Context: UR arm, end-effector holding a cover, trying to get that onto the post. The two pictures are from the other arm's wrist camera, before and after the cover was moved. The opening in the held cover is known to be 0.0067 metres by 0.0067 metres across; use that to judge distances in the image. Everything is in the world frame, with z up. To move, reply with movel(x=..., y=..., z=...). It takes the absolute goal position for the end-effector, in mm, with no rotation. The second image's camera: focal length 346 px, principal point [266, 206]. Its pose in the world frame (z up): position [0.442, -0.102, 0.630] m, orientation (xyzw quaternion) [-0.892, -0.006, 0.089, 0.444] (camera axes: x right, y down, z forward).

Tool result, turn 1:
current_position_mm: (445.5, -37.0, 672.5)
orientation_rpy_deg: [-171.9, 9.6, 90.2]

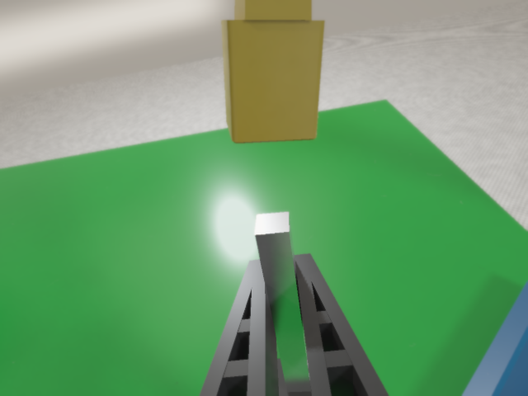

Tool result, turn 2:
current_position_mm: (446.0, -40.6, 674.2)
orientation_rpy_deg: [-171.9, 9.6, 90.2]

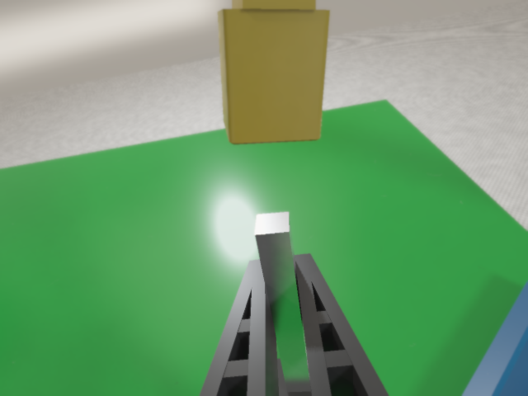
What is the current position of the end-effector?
(446.0, -40.6, 674.2)

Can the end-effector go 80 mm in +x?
movel(x=526.0, y=-40.6, z=674.2)

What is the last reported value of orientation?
[-171.9, 9.6, 90.2]
